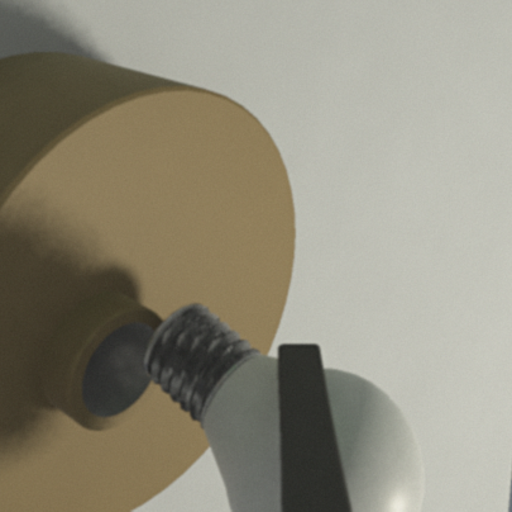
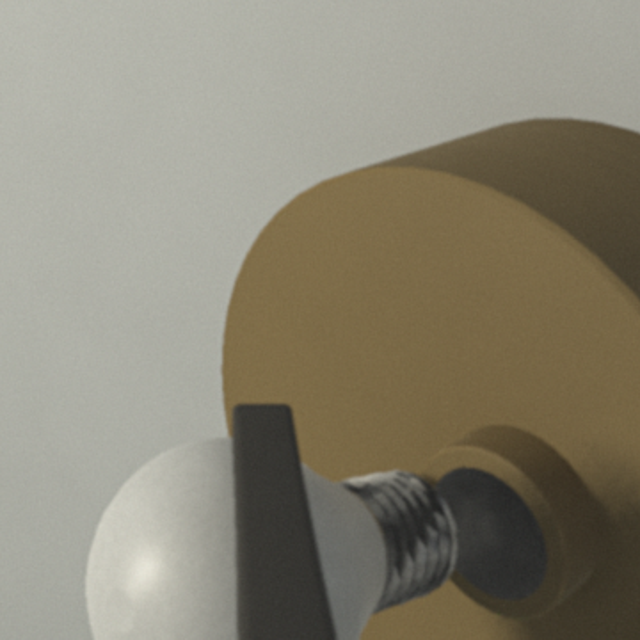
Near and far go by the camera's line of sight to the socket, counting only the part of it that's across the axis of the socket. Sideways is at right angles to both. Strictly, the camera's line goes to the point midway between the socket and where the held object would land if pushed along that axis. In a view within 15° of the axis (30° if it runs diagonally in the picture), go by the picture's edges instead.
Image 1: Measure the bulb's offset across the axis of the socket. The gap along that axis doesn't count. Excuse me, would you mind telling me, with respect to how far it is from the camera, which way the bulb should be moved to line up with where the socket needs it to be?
Nearer the camera

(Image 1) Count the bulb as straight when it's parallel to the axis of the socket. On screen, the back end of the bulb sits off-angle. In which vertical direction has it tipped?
Down

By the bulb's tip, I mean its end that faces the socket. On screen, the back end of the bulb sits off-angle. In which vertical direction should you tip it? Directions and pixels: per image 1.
Up

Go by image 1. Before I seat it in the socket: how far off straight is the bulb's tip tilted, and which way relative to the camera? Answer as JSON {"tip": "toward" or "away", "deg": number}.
{"tip": "toward", "deg": 11.5}

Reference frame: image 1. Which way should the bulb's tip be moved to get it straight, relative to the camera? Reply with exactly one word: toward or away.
away

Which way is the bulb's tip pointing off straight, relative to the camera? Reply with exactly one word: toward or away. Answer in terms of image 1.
toward

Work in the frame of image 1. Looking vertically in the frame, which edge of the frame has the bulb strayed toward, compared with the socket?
The top edge

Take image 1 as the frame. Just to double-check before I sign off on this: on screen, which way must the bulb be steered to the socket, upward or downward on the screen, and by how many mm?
Downward, 9.6 mm
